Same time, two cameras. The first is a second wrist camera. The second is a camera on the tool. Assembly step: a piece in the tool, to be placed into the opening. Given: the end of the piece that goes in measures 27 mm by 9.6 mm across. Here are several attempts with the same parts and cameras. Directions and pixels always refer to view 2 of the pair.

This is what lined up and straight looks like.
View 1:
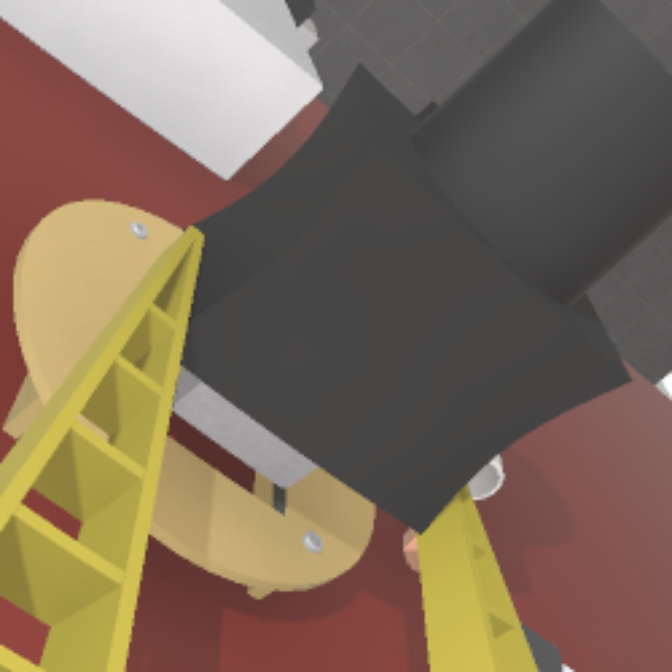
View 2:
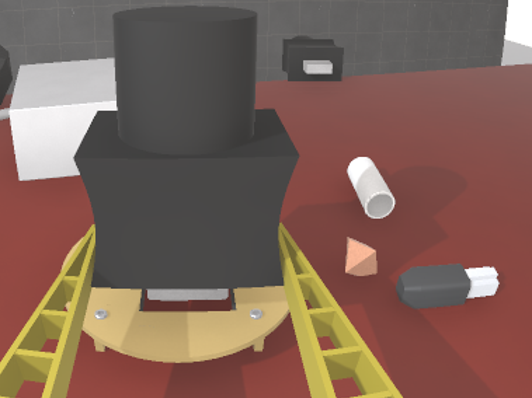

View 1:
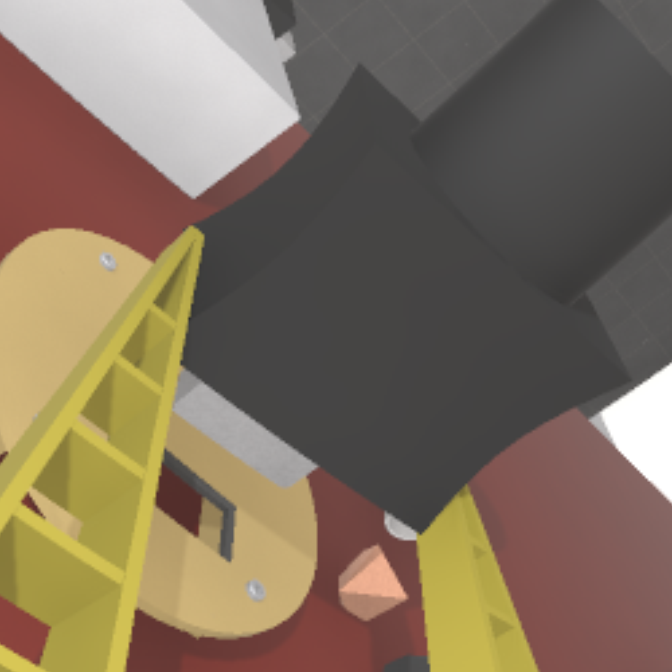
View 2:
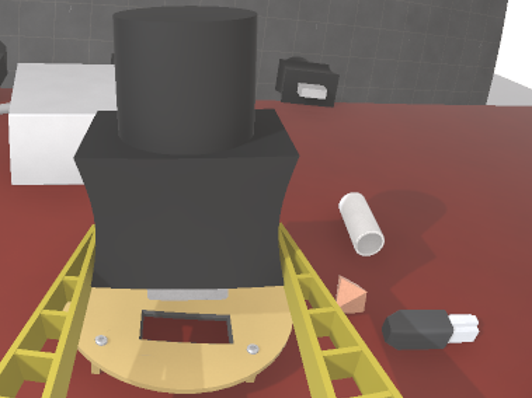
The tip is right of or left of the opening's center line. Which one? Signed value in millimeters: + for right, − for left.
-1
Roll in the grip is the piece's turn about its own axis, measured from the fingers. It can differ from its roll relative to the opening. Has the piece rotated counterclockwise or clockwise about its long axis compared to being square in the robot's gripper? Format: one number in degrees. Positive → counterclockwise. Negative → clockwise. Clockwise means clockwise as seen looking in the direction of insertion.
0
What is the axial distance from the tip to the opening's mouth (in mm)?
14 mm

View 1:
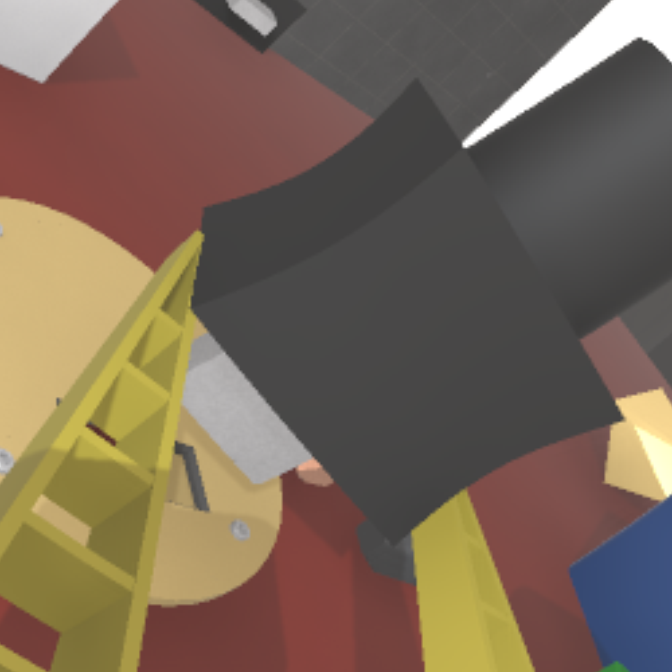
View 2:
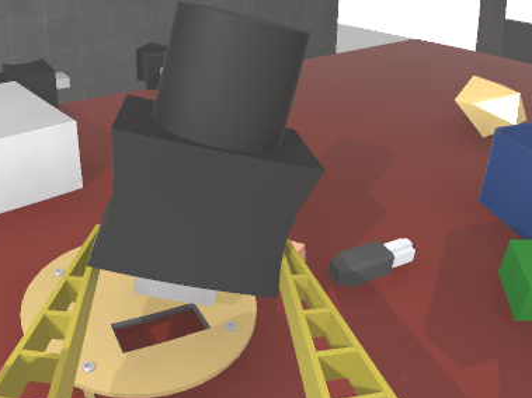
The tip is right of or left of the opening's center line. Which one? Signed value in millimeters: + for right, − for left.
5
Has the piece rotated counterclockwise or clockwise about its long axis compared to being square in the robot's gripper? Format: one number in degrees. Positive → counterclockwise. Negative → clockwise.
0
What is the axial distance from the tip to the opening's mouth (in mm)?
15 mm

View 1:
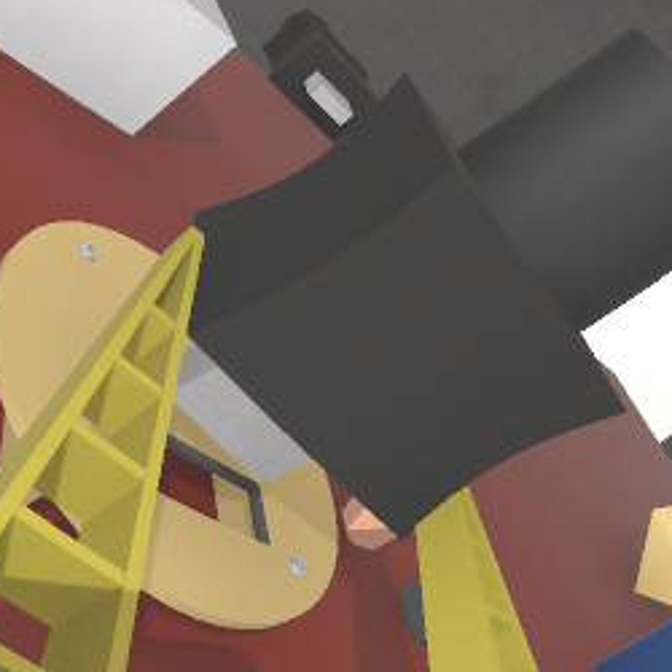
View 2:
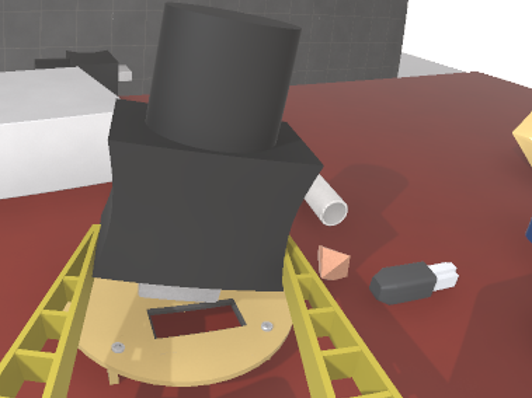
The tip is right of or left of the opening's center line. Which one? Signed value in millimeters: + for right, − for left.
-8
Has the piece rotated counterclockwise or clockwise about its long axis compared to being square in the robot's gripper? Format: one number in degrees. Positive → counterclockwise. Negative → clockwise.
5
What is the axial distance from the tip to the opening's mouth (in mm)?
10 mm
